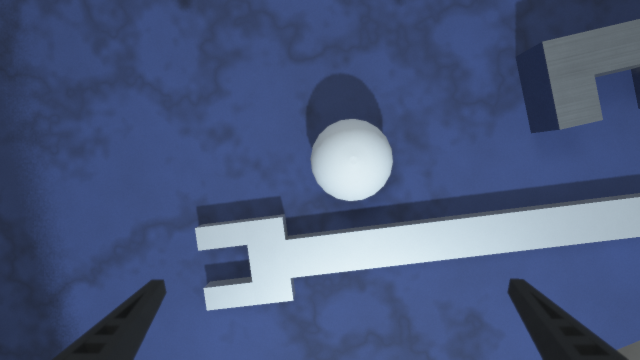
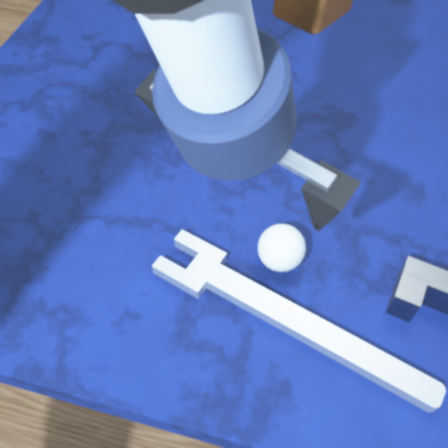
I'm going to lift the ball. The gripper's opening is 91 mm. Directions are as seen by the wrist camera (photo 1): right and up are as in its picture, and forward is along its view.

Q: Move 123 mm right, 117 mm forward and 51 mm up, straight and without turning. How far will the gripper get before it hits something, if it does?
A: About 170 mm

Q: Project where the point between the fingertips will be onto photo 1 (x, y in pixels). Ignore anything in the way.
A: (552, 137)

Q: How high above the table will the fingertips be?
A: -5 mm

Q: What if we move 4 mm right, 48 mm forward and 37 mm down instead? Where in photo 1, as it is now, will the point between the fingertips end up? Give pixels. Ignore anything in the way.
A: (340, 350)

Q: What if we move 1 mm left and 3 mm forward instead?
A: (330, 283)

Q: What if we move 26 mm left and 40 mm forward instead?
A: (258, 257)
